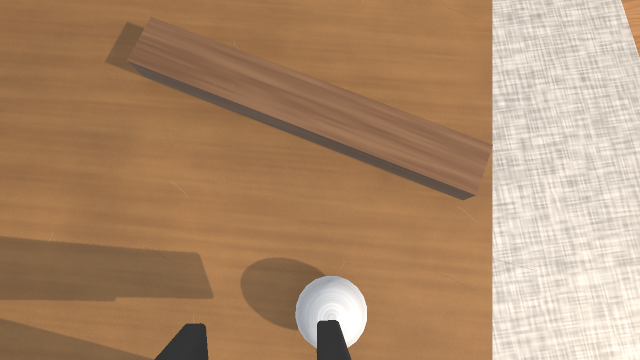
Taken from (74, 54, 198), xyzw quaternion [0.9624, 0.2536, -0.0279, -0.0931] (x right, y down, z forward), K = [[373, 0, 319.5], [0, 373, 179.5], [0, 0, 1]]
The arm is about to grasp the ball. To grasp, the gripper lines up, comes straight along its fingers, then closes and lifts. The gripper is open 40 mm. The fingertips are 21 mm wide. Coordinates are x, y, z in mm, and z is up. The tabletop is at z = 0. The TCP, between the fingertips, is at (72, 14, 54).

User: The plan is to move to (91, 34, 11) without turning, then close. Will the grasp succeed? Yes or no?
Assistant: Yes

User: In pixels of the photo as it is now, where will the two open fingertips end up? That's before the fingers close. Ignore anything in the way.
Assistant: (291, 308) and (374, 306)

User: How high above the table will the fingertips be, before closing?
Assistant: 11 mm

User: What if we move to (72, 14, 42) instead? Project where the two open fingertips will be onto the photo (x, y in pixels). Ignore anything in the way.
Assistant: (216, 342) and (317, 339)

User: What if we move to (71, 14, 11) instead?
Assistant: (233, 325) and (317, 324)
